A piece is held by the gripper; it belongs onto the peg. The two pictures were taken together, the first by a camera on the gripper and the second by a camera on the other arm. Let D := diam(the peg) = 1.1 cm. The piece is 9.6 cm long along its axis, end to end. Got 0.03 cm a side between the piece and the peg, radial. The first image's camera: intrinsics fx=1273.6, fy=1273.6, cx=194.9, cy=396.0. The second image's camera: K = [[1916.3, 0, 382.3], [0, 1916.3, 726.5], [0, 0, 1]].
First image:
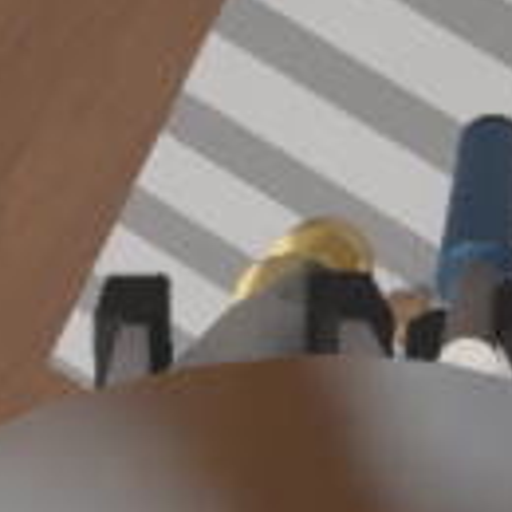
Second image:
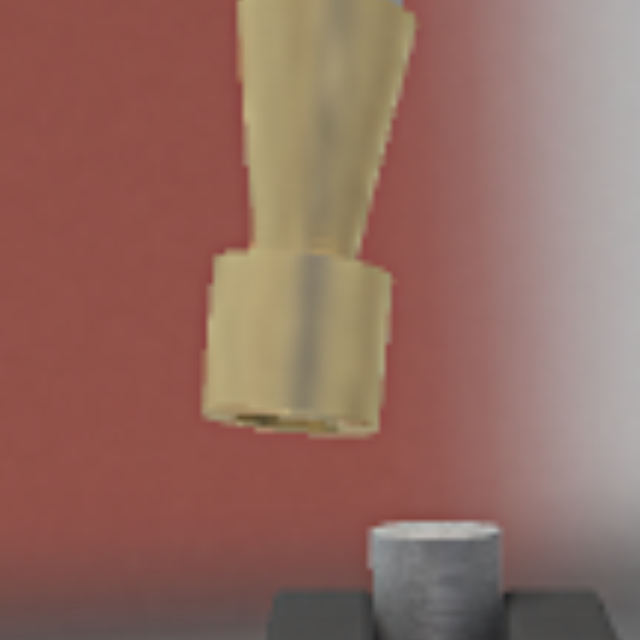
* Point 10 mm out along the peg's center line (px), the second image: (434, 411)
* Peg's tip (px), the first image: (468, 364)
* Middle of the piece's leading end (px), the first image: (326, 264)
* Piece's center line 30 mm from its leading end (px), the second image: (316, 122)
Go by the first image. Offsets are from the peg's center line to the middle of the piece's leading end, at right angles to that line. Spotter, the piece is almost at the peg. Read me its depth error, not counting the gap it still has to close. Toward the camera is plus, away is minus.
+17 mm
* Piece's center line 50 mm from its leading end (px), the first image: (280, 324)
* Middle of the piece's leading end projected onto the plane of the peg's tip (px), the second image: (290, 487)
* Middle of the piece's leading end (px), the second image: (289, 423)
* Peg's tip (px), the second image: (435, 530)
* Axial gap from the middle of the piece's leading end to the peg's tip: 6 mm
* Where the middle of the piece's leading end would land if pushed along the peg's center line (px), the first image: (331, 250)
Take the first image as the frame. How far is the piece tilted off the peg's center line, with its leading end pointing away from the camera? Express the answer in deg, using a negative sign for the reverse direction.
13
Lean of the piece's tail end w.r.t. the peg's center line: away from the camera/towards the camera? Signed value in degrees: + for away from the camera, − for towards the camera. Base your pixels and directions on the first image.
-13
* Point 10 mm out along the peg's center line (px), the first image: (465, 389)
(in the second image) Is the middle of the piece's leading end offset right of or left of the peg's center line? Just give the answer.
Left
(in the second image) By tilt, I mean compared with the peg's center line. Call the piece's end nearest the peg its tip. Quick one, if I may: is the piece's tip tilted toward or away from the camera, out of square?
Toward
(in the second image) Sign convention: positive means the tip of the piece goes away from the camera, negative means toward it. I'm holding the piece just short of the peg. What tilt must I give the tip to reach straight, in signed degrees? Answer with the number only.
11
